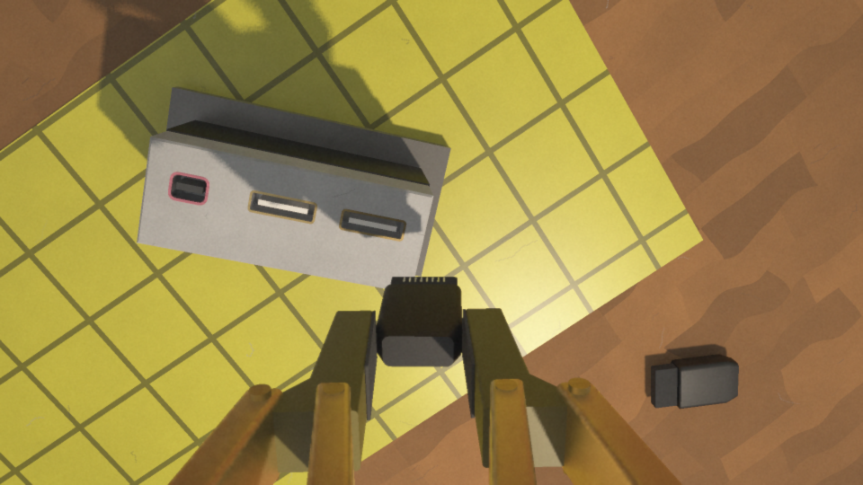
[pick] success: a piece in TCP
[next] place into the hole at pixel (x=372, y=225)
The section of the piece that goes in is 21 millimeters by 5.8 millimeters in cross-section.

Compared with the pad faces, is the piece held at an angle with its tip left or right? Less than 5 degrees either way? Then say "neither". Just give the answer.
neither
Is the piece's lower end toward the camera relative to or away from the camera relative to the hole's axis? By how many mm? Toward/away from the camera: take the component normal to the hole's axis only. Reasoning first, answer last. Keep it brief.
Tip at [424, 284], hole at [372, 225]
Gap along the axis ≈ 24.0 mm
Pushed straight in, it lands at [418, 263]
Its miss has a component of 45.7 px away from the camera
Scale that way ≈ 2.75 px/mm
Offset = 45.7 / 2.75 = 16.6 mm
Answer: 16.6 mm away
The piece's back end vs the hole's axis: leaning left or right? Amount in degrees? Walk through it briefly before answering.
Tip at [424, 284]
30 mm back along its center line: [420, 329]
If it were straight, that would be at [433, 318]
The difference has a component of 15.4 px left
At about 3.58 px/mm, that's 15.4 / 3.58 = 4.3 mm
Its back end leans asin(4.3 / 30) = 8° that way, so its tip points right
Answer: 8 degrees left
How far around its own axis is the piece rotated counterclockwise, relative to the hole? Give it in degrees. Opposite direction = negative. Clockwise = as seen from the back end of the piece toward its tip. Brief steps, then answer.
Across its tip, its midline runs from [392, 284] to [457, 284]
Matched to the hole, that would run from [392, 277] to [456, 291]
So it's rolled about 14° counterclockwise
Answer: 14
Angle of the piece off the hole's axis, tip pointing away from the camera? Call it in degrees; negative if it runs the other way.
-6
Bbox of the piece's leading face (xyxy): [391, 276, 457, 293]
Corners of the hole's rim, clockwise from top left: [344, 210], [404, 222], [400, 239], [340, 227]
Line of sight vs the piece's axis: 25 degrees
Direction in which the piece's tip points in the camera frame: [0.03, -0.36, 0.93]
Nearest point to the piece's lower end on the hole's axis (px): [373, 242]
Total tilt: 10 degrees
